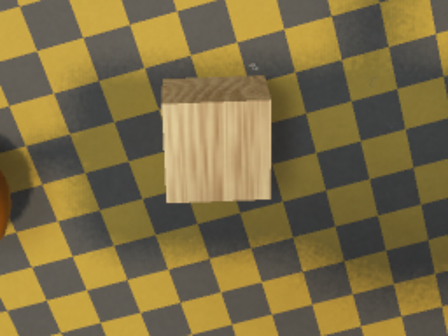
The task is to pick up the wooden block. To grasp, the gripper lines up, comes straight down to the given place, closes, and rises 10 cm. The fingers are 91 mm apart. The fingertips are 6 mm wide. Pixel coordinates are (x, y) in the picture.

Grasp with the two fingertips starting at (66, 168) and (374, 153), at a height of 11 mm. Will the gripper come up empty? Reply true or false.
false
